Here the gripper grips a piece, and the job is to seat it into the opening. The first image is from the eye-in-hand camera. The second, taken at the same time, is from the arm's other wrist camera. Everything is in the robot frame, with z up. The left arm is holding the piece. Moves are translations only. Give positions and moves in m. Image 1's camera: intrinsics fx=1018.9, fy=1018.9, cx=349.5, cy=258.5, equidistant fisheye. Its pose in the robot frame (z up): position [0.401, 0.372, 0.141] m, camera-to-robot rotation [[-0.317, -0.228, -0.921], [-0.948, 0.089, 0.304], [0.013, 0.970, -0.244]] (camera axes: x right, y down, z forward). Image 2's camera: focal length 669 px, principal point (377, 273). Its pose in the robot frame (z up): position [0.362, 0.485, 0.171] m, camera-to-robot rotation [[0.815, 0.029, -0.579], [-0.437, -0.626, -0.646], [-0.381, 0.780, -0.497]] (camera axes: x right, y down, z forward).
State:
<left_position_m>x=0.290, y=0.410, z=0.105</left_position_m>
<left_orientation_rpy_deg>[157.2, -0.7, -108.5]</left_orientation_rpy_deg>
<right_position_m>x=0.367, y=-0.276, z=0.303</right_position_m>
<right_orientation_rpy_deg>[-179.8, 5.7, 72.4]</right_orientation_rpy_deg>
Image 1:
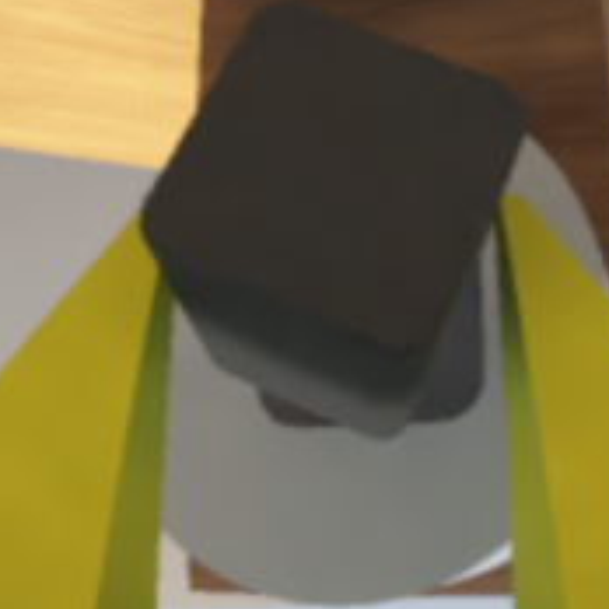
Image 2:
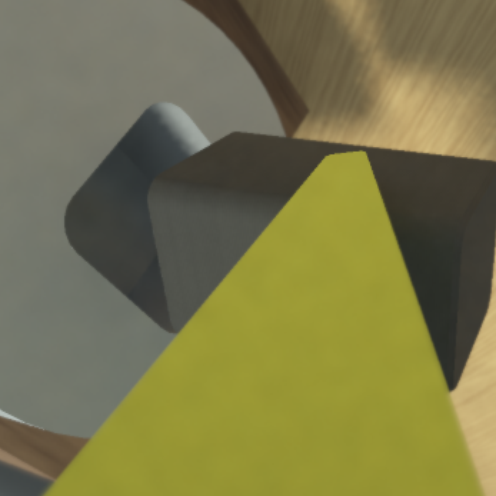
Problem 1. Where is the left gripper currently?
x=0.290, y=0.410, z=0.105
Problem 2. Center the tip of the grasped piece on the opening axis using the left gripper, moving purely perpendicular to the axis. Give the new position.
x=0.290, y=0.410, z=0.102
